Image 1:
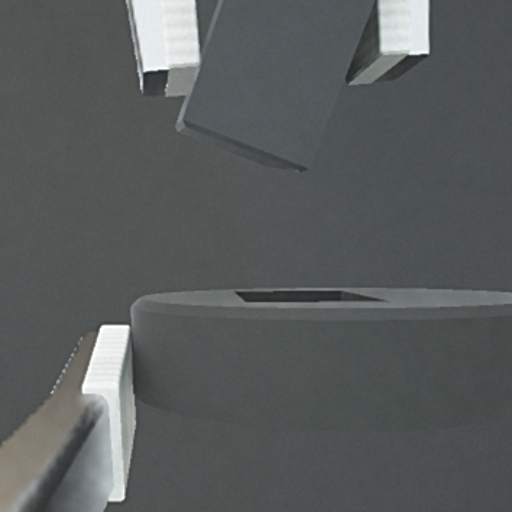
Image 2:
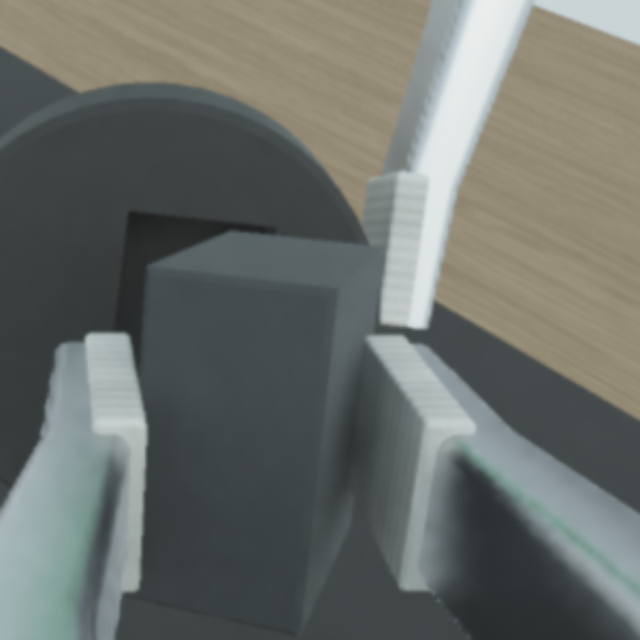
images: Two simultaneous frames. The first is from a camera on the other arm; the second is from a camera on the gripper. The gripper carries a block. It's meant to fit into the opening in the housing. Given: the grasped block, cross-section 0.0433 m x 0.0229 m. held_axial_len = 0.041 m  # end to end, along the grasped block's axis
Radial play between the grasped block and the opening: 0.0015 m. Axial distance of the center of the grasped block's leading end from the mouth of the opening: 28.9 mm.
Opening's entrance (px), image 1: x=300, y=295
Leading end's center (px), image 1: x=231, y=149
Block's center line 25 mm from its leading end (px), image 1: x=278, y=20
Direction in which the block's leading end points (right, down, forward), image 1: [-0.35, 0.91, 0.21]
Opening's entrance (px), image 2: x=184, y=342
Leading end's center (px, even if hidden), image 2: x=292, y=378
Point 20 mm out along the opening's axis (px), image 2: x=189, y=387
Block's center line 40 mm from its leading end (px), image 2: x=224, y=453
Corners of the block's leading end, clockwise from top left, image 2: x=237, y=236, x=378, y=251, x=346, y=516, x=215, y=492
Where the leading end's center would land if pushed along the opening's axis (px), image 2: x=270, y=313
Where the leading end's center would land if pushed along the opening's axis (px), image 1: x=232, y=298
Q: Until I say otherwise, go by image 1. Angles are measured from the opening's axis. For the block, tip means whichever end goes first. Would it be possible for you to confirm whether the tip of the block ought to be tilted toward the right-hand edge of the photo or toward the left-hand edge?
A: It ought to be tilted toward the right-hand edge.
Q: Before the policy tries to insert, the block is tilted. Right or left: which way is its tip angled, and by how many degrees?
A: Left, 21 degrees
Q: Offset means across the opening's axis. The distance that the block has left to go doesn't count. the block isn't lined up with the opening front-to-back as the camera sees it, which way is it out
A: forward, toward the camera
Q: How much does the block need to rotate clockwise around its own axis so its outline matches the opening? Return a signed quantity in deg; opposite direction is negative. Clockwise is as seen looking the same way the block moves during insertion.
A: 5
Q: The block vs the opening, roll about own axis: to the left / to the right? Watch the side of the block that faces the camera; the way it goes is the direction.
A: Right
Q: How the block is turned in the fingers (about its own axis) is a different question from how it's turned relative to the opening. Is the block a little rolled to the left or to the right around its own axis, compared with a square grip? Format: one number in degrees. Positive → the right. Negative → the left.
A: -2
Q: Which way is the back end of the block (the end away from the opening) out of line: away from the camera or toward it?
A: Toward it
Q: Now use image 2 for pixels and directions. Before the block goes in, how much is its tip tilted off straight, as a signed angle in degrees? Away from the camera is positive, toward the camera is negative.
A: +14°
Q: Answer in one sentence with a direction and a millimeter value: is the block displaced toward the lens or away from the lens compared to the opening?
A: It is displaced 2 mm toward the lens.
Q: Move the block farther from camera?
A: Yes
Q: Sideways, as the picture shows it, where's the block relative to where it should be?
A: Too far right
